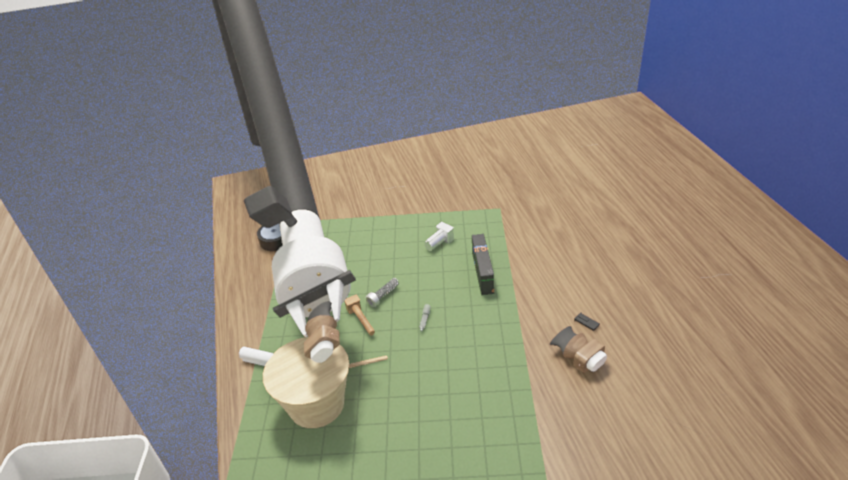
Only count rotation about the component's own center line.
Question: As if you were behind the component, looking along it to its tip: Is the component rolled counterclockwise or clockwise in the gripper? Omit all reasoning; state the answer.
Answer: Clockwise
